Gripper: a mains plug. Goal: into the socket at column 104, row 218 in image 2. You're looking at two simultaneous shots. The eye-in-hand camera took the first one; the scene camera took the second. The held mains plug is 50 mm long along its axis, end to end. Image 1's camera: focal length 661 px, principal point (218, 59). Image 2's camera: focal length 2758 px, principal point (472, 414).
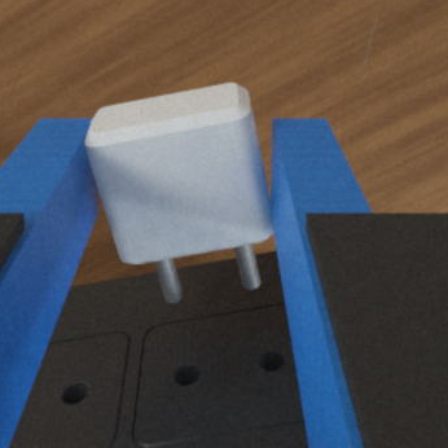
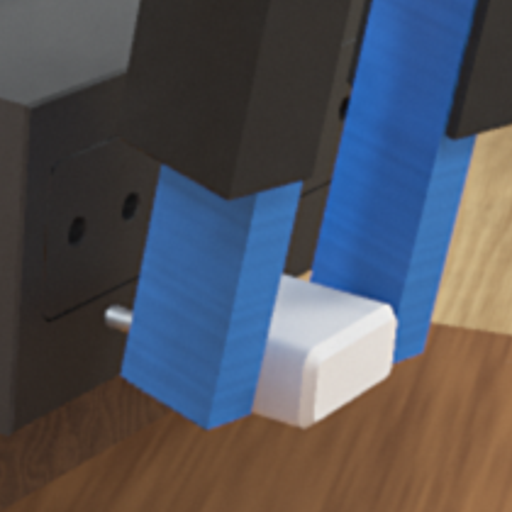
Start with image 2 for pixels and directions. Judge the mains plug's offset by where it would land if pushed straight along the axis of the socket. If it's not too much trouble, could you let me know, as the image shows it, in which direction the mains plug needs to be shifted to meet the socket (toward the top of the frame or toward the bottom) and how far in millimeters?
Toward the top of the frame, 14 mm
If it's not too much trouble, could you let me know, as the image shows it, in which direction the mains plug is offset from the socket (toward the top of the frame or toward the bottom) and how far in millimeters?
Toward the bottom of the frame, 14 mm
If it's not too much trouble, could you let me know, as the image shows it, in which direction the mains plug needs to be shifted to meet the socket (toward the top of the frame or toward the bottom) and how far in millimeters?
Toward the top of the frame, 14 mm
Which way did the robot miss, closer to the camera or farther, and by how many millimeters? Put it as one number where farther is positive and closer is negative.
+9 mm
